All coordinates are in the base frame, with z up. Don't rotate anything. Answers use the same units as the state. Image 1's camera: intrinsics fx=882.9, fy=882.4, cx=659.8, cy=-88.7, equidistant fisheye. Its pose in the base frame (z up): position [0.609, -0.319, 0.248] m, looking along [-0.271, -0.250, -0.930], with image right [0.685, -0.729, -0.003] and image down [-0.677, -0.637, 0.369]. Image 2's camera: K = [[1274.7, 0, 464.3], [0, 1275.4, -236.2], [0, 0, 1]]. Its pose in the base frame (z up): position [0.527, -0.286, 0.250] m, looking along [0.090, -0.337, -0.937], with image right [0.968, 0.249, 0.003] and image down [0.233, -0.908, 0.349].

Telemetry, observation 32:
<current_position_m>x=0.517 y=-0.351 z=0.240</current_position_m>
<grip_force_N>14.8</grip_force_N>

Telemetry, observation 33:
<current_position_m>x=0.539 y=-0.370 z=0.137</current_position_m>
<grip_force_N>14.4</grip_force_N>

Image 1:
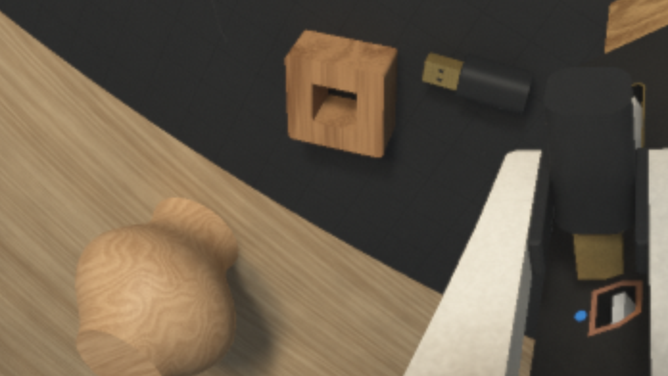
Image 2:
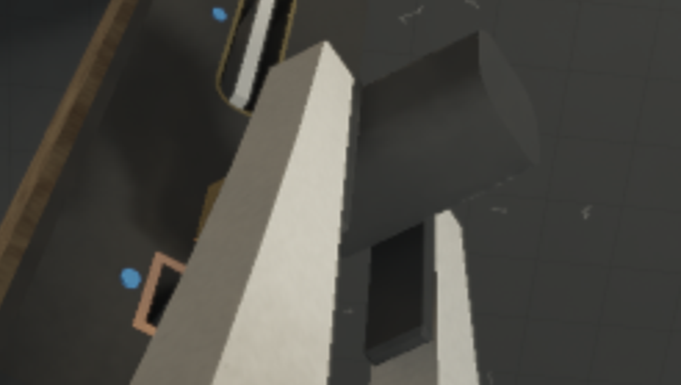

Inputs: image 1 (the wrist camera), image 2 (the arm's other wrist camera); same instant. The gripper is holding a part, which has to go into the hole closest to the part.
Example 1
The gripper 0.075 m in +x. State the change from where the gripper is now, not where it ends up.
x=0.075 y=0.000 z=0.000

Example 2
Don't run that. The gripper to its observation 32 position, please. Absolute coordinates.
x=0.517 y=-0.351 z=0.240
